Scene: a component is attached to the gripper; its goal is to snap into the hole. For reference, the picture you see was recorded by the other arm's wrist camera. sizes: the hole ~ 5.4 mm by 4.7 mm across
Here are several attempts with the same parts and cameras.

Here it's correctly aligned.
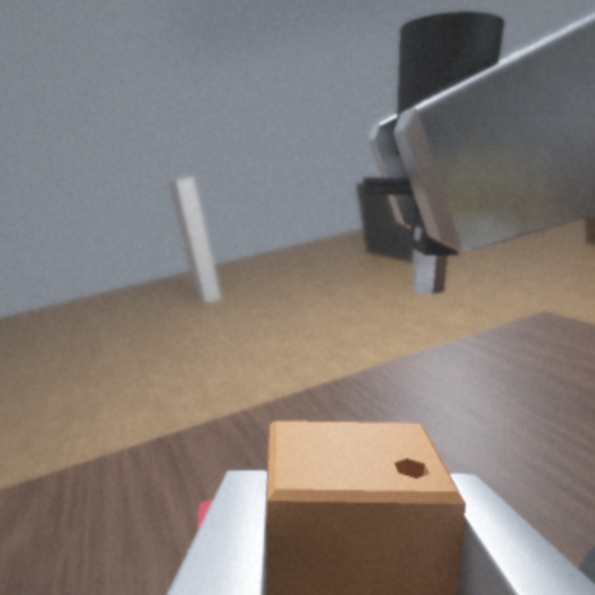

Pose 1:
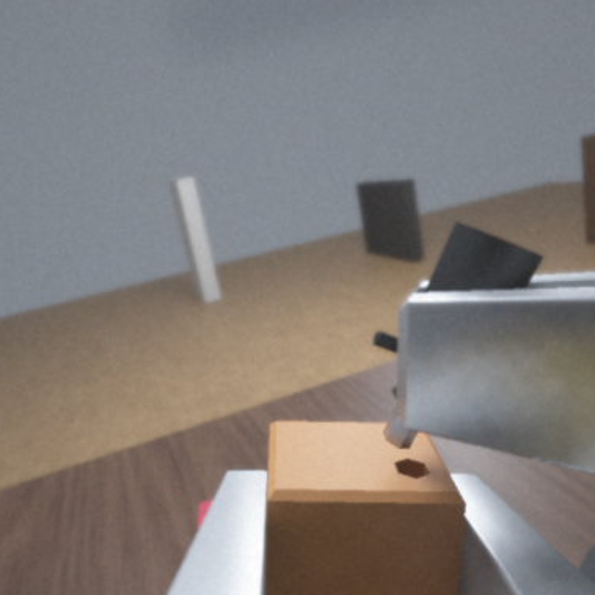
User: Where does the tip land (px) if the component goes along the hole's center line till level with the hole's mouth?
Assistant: (393, 462)
